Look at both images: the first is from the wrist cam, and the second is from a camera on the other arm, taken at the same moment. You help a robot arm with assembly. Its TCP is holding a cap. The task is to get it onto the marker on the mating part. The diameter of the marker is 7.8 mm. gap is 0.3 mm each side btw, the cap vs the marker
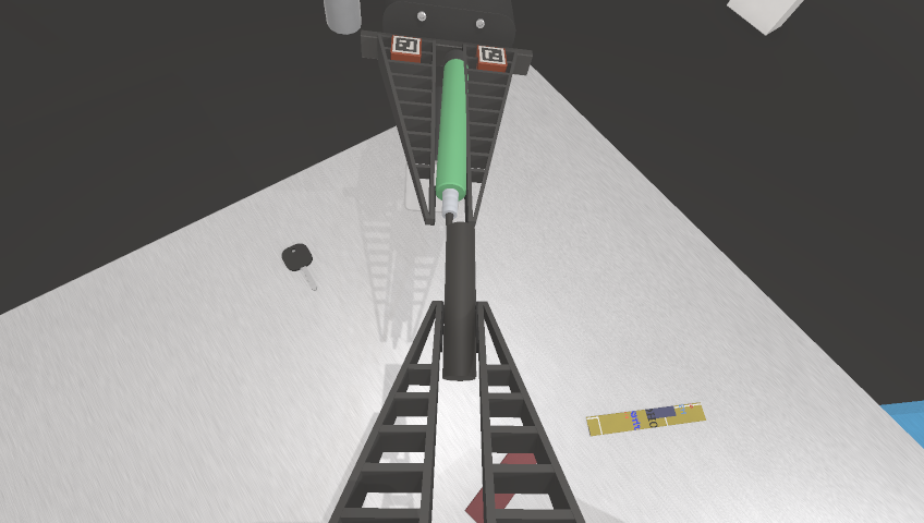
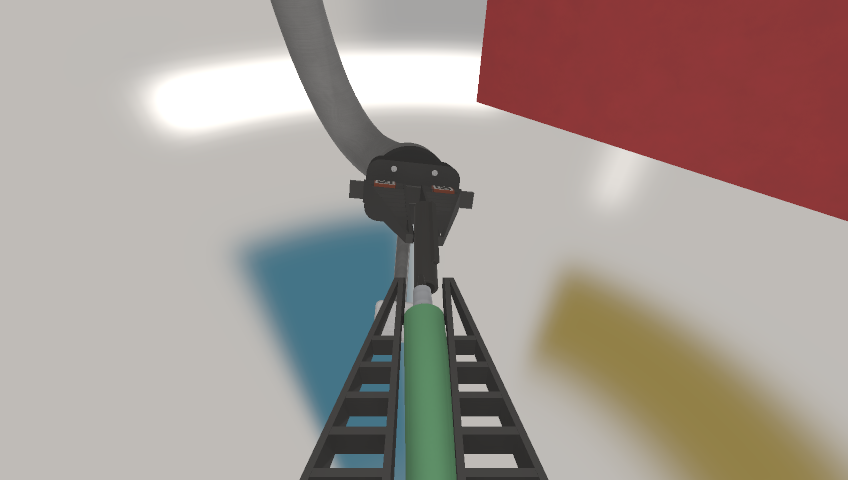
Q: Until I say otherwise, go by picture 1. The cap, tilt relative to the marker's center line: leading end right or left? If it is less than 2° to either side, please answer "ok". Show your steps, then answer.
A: Leading end at (460, 228)
50 mm back along its center line: (459, 355)
If it were straight, that would be at (456, 350)
The difference has a component of 2.8 px right
At about 2.94 px/mm, that's 2.8 / 2.94 = 1.0 mm
Its back end leans asin(1.0 / 50) = 1° that way, so its leading end points left
=> ok
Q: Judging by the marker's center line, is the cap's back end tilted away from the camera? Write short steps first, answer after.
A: If it were straight, the cap would be seen about 54° from end-on
It's seen about 61° from end-on
Its back end leans 61 - 54 = 7° away from the camera, so its leading end points towards the camera
=> yes
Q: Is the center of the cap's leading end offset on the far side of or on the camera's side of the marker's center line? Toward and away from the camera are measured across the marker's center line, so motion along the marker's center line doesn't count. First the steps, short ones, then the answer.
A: Leading end at (460, 228), marker at (448, 230)
Gap along the axis ≈ 12.5 mm
Pushed straight on, it lands at (461, 203)
Its miss has a component of 27.2 px towards the camera
Scale that way ≈ 1.41 px/mm
Offset = 27.2 / 1.41 = 19.3 mm
=> camera's side
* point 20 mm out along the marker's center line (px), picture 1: (447, 268)
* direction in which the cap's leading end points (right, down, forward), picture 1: [0.01, -0.91, 0.41]
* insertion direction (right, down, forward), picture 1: [0.02, -0.86, 0.52]
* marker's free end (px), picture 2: (421, 276)
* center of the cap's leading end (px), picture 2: (426, 288)
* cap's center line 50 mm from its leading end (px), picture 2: (424, 217)
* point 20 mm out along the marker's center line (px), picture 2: (419, 245)
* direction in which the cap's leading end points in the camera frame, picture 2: [0.02, 0.70, -0.71]
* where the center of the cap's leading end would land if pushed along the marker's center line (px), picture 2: (427, 308)
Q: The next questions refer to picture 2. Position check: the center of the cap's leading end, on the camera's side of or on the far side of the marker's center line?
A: far side
